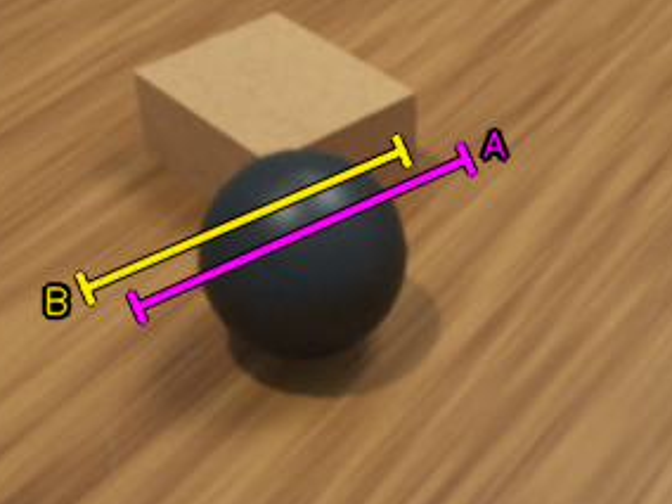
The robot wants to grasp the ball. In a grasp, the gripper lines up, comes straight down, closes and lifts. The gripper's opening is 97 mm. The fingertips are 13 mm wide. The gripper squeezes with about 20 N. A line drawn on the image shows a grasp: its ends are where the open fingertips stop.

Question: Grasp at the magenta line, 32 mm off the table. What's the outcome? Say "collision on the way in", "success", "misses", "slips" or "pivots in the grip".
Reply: success
